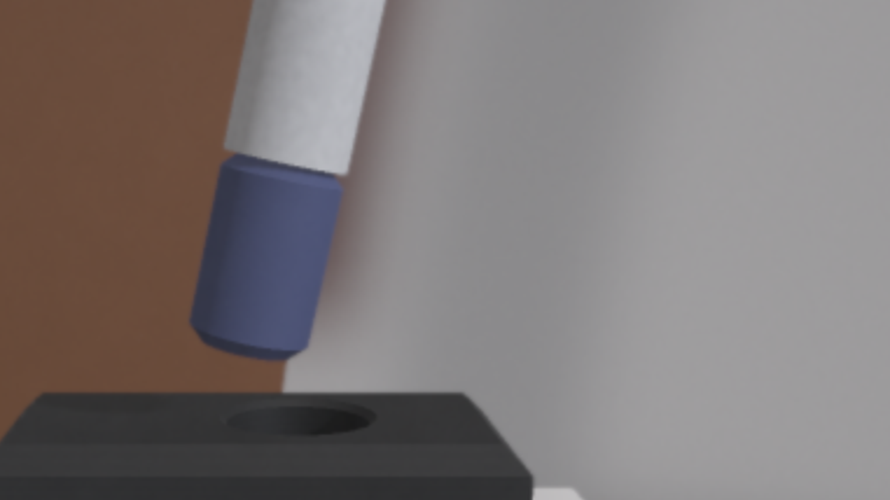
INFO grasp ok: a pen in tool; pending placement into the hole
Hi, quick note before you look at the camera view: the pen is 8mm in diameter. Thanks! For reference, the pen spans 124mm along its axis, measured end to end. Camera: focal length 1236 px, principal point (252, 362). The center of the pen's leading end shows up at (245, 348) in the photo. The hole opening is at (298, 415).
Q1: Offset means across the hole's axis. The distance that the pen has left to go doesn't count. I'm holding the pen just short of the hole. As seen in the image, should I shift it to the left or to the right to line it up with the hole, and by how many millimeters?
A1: To the right, 3.5 mm
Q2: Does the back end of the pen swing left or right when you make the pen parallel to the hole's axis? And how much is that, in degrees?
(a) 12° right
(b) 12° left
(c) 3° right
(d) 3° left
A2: b
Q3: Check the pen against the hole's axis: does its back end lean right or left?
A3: Right
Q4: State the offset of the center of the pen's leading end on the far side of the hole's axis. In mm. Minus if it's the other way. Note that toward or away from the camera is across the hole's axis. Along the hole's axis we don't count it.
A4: -4.2
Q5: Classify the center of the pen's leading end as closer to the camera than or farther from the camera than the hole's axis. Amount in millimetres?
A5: Closer, 4.2 mm
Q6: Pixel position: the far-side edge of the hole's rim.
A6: (296, 399)
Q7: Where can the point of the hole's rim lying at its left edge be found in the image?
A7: (226, 415)
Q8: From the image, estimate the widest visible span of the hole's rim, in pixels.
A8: 143 px
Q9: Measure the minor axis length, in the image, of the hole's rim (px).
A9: 34 px
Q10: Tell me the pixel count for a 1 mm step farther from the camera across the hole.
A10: 3.4
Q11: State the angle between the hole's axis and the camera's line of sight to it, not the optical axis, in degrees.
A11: 76°
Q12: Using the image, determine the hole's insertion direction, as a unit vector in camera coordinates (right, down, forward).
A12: [0.00, 0.98, 0.19]
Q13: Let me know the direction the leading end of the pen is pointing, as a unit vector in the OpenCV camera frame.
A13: [-0.20, 0.96, 0.20]
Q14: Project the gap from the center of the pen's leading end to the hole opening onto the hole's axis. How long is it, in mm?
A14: 5.5 mm
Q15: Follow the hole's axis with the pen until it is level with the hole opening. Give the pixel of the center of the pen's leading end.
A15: (245, 430)
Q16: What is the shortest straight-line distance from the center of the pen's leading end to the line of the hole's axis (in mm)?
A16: 5.5 mm
